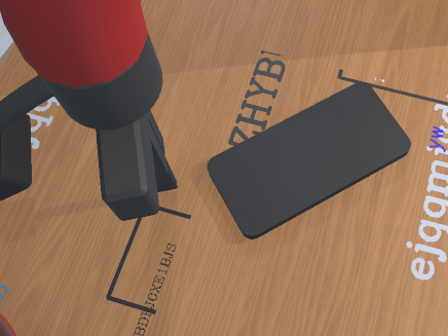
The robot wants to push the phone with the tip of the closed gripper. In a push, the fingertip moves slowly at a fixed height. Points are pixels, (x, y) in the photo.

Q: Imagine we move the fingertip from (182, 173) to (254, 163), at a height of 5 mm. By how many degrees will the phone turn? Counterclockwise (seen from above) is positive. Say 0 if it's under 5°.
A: 0
